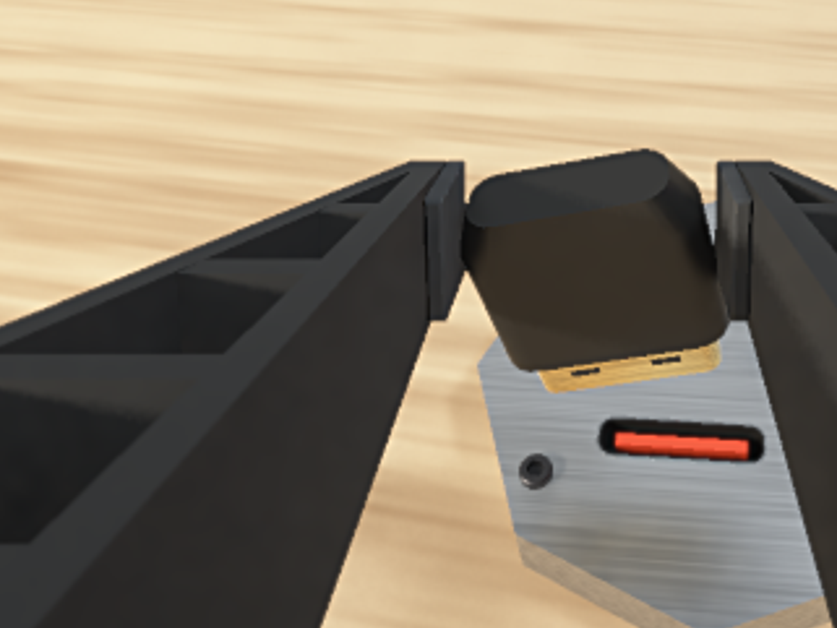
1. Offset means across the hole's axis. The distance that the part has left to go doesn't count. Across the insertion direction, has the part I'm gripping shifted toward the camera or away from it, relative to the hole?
It has shifted toward the camera.
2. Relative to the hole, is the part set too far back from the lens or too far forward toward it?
Too far forward toward the lens, 1.7 mm.
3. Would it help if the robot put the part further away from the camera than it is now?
Yes
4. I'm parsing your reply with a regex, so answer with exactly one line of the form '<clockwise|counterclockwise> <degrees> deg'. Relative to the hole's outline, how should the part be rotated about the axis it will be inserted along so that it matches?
clockwise 6 deg
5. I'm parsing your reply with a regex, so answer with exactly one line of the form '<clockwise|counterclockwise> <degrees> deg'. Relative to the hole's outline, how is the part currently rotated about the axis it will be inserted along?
counterclockwise 6 deg
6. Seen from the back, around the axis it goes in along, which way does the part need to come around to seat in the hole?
Clockwise
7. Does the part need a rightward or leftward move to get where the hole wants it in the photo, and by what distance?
Rightward, 6.9 mm
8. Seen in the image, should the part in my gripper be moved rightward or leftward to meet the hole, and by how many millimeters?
Rightward, 6.9 mm
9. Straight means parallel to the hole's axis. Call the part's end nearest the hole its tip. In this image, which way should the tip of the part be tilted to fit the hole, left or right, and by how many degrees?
Left, 10 degrees
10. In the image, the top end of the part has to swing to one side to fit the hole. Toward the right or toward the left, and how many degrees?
Toward the right, 10°
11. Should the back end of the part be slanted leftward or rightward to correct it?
It should be slanted rightward.
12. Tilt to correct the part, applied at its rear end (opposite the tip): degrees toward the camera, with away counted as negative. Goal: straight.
2°
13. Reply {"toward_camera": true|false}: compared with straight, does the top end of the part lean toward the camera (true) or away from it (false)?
{"toward_camera": false}
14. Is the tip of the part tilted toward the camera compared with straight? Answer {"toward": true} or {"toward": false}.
{"toward": true}
